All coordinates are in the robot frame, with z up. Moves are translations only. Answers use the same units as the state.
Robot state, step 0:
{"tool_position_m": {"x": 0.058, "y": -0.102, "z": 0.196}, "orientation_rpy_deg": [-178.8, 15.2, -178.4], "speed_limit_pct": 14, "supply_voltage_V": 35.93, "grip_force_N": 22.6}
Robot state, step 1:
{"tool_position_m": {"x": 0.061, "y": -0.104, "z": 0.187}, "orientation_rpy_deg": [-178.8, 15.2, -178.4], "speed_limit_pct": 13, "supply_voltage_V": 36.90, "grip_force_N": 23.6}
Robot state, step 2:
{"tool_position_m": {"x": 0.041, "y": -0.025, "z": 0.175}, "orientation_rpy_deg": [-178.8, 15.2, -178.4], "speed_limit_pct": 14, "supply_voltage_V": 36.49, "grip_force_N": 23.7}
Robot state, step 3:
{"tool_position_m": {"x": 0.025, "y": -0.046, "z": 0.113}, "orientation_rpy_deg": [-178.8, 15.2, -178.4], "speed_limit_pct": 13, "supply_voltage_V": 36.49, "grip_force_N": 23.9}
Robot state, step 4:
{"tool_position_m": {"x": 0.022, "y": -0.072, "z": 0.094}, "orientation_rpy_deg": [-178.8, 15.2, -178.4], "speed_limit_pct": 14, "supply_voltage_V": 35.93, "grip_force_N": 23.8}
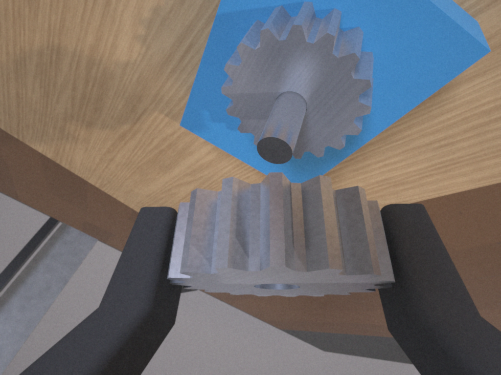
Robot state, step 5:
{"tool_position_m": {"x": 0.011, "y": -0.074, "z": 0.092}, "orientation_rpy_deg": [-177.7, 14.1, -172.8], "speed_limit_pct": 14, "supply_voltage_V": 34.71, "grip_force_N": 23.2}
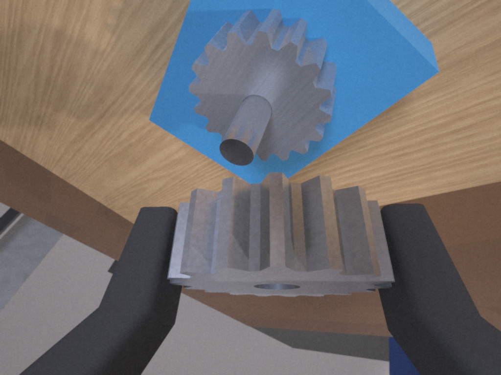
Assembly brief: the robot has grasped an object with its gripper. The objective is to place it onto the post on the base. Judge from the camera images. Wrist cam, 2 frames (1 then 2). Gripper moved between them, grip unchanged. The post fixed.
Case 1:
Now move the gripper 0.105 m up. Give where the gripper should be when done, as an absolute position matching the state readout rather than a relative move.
{"x": 0.011, "y": -0.074, "z": 0.197}

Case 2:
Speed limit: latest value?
14%
